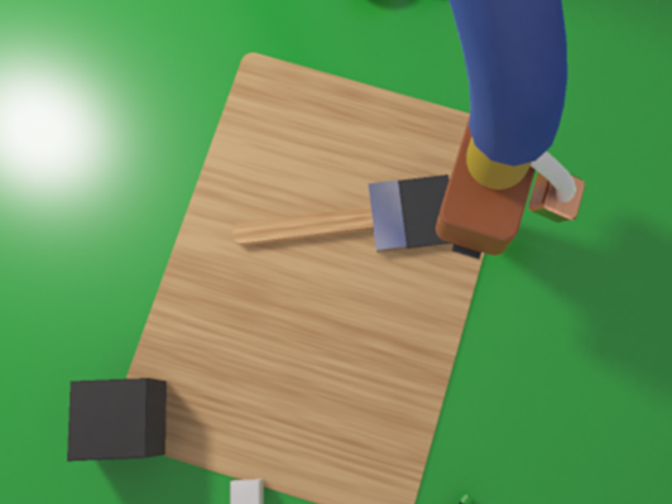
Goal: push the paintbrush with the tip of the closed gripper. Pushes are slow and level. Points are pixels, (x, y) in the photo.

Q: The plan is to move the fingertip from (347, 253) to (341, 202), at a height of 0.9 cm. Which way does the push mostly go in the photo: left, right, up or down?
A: up

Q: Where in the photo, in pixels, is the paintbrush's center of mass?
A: (372, 218)

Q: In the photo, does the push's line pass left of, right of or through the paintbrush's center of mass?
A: Left of it

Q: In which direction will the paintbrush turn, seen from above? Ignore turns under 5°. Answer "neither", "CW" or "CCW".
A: CW
